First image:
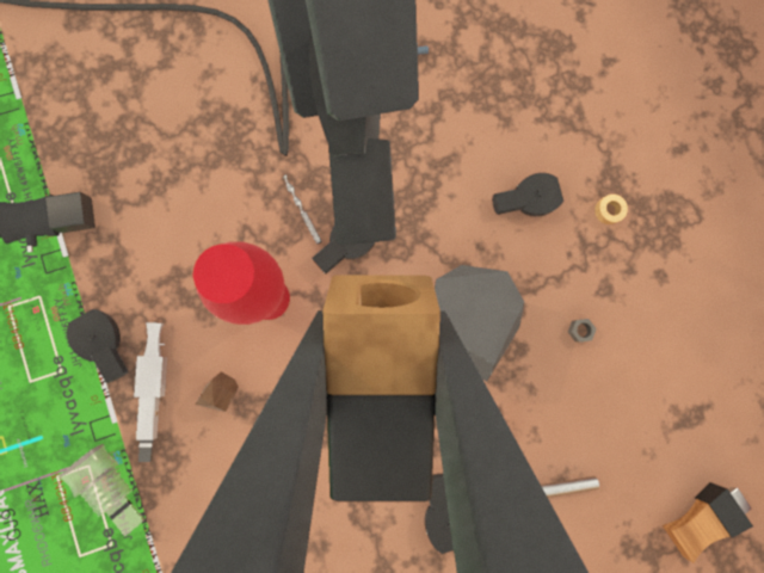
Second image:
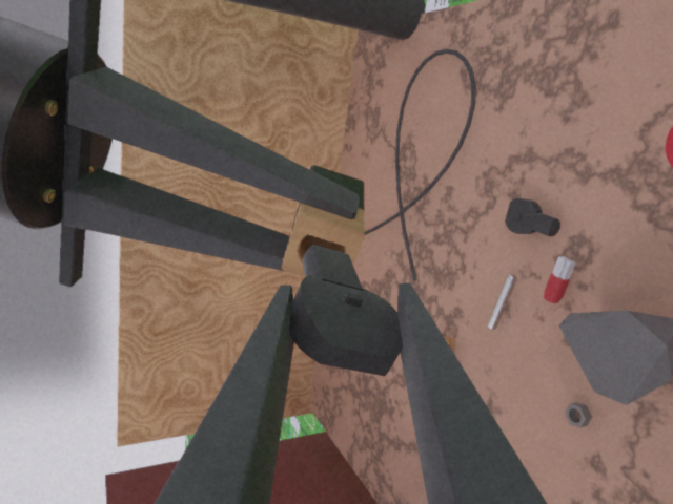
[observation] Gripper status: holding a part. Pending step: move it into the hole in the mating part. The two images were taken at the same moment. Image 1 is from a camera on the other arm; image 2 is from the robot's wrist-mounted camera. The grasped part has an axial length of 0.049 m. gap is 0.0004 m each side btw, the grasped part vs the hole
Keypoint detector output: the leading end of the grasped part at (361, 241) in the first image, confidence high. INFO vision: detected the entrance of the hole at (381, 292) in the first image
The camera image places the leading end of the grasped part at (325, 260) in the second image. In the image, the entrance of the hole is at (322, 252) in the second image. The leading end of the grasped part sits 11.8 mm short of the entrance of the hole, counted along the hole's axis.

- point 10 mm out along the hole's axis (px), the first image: (381, 250)
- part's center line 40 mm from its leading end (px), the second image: (350, 336)
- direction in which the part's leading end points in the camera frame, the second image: [-0.18, -0.49, 0.85]
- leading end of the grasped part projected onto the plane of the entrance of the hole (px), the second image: (328, 242)
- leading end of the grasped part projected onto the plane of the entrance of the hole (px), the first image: (361, 291)
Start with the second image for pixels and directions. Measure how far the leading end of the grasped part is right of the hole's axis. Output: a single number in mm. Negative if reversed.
1.6
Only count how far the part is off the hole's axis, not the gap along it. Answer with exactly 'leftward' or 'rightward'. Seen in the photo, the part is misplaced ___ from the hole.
rightward
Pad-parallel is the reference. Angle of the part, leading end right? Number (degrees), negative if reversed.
-10.8
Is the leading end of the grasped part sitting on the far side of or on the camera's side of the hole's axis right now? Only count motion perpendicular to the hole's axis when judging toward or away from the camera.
camera's side
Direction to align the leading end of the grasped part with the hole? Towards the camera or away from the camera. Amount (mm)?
away, 4.3 mm
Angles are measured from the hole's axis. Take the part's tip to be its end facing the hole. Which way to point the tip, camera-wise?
Toward the camera.
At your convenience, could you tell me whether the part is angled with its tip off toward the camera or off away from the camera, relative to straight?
Away
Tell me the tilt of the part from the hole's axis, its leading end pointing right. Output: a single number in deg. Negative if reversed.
-13.0
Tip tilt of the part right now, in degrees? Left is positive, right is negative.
+13.0°
